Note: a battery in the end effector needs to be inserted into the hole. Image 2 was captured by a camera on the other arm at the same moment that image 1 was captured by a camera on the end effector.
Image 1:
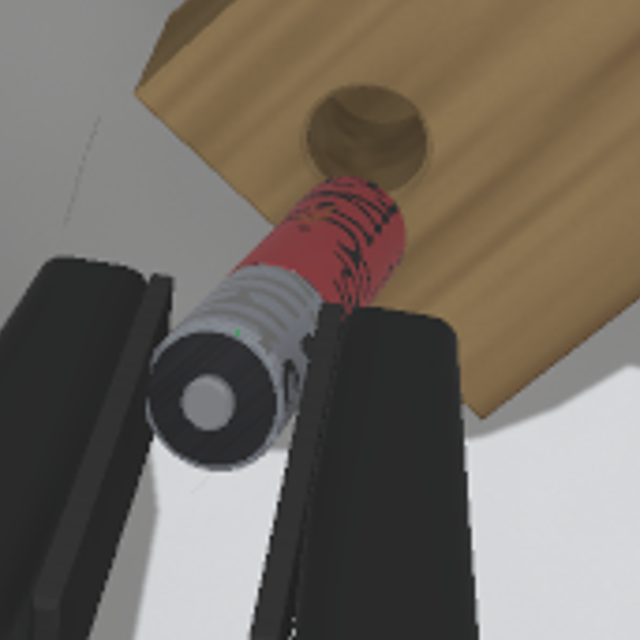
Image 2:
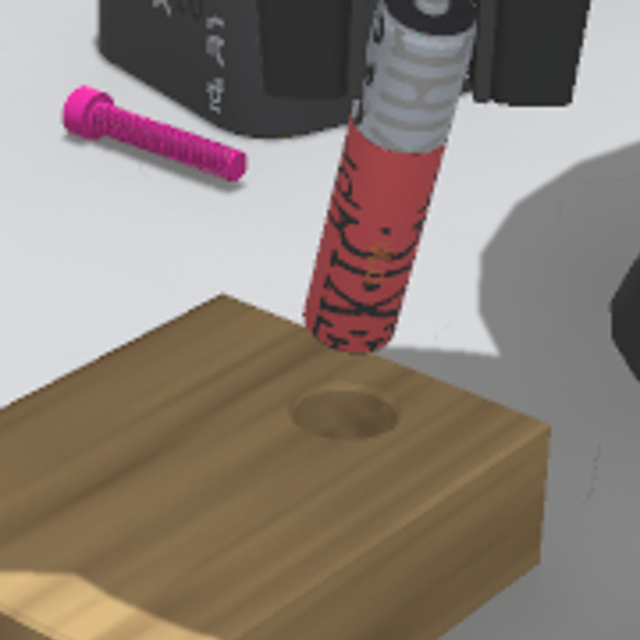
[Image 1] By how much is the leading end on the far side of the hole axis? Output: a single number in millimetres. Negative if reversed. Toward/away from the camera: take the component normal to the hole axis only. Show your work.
Image 1: leading end at (351, 231), hole at (366, 144)
Image 2: leading end at (348, 323), hole at (345, 410)
Let g be the gap along the axis, d the offset away from image 1's camera, and s the offset to the right in image 1
s ≈ 0.2 mm
In image 1 it looks 8.0 mm out along the axis: 0.49 g + 0.87 d = 8.0
In image 2 it looks 9.7 mm out along the axis: 0.87 g + 0.49 d + 0.02 s = 9.7
Solving: g = 8.7 mm, d = 4.3 mm
Answer: 4.3

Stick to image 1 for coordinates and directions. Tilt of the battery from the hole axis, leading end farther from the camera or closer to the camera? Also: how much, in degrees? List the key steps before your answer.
Leading end at (351, 231)
30 mm back along its center line: (264, 335)
If it were straight, that would be at (309, 436)
The difference has a component of 78.2 px closer to the camera
At about 11.03 px/mm, that's 78.2 / 11.03 = 7.1 mm
Its back end leans asin(7.1 / 30) = 14° that way, so its leading end points farther from the camera
Answer: Farther, 14°

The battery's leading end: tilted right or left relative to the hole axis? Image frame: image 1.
Right

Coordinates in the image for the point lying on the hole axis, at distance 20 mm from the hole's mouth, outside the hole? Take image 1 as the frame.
(342, 258)

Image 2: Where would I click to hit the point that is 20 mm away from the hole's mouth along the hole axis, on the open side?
(352, 249)

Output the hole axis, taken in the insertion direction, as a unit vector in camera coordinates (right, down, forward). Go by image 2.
[-0.05, 0.90, 0.42]

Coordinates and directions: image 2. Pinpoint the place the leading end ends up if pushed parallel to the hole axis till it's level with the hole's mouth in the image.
(345, 392)

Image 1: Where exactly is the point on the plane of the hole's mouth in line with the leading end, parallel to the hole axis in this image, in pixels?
(360, 183)

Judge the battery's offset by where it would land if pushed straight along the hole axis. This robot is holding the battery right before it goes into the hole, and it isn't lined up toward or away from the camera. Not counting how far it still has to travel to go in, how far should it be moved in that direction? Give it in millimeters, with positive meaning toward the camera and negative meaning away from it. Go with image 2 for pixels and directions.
+4.2 mm
